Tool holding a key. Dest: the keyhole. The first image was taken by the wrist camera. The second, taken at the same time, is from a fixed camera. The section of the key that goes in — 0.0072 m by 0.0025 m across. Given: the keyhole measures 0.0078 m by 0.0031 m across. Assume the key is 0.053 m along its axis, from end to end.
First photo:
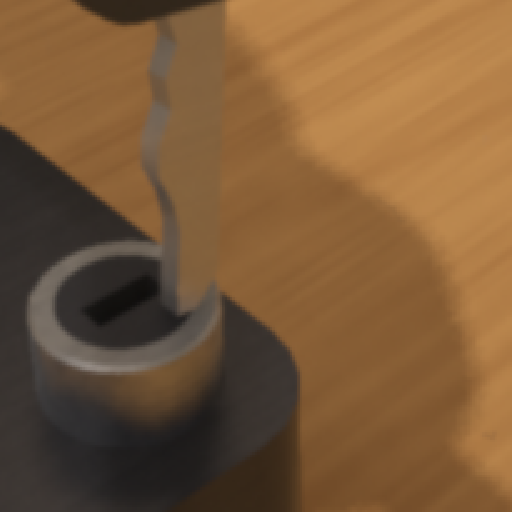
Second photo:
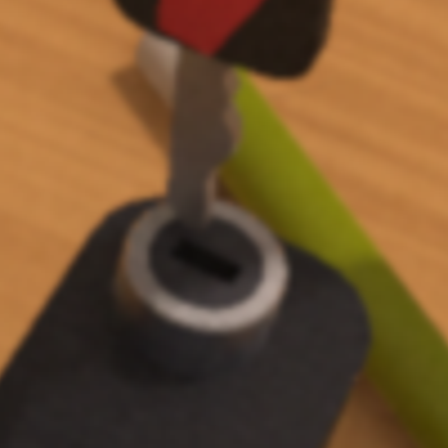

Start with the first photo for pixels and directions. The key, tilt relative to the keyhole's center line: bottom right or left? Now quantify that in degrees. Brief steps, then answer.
Bottom at [178, 305]
20 mm back along its center line: [182, 108]
If it were straight, that would be at [167, 123]
The difference has a component of 16.0 px right
At about 11.66 px/mm, that's 16.0 / 11.66 = 1.4 mm
Its upper end leans asin(1.4 / 20) = 4° that way, so its bottom points left
=> Left, 4 degrees
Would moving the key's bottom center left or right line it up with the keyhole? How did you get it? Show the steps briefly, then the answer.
Bottom at [178, 305], keyhole at [124, 300]
Gap along the axis ≈ 0.4 mm
Pushed straight in, it lands at [179, 308]
Its miss has a component of 54.2 px right
Scale that way ≈ 10.84 px/mm
Offset = 54.2 / 10.84 = 5.0 mm
=> Left
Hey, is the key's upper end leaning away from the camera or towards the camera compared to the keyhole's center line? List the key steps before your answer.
If it were straight, the key would be seen about 49° from end-on
It's seen about 56° from end-on
Its upper end leans 56 - 49 = 7° away from the camera, so its bottom points towards the camera
=> Away
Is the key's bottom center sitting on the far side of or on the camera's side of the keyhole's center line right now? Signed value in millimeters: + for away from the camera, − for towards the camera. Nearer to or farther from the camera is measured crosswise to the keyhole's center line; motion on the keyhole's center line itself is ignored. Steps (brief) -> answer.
The first photo: bottom at [178, 305], keyhole at [124, 300]
The second photo: bottom at [198, 220], keyhole at [206, 261]
Let g be the gap along the axis, d the offset away from the first photo's camera, and s the offset to the right in the first photo
s ≈ 5.0 mm
In the first photo it looks -1.0 mm out along the axis: 0.76 g + 0.65 d - 0.02 s = -1.0
In the second photo it looks 4.0 mm out along the axis: 0.62 g - 0.56 d + 0.56 s = 4.0
Solving: g = 0.3 mm, d = -1.8 mm
=> -1.8
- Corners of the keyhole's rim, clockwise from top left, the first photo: [79, 310], [147, 273], [167, 289], [99, 328]
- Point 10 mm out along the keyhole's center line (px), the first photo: [116, 213]
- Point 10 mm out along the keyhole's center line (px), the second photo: [224, 207]
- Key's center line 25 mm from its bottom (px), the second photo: [211, 76]
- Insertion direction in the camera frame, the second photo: [-0.07, 0.54, 0.84]
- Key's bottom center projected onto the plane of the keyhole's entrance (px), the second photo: [197, 222]
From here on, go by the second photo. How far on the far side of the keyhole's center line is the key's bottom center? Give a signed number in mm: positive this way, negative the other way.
4.8
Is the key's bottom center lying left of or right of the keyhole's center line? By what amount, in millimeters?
Left, 2.3 mm
